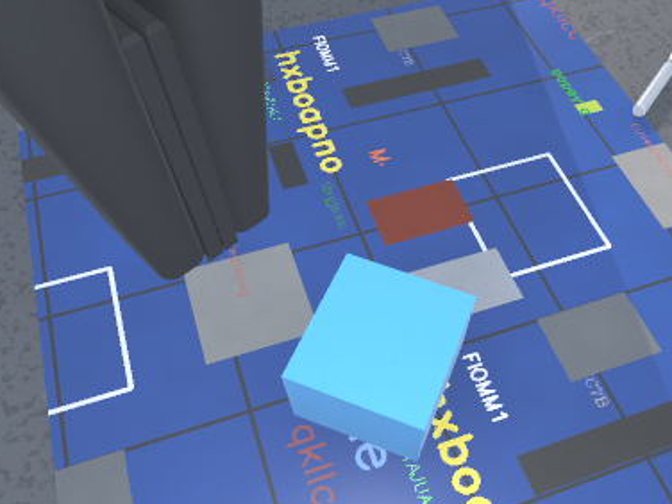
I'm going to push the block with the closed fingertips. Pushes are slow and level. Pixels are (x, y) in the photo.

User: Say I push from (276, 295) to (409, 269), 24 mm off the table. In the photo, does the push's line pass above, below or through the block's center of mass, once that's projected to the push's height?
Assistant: Above it

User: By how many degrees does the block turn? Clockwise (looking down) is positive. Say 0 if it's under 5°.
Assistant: 44
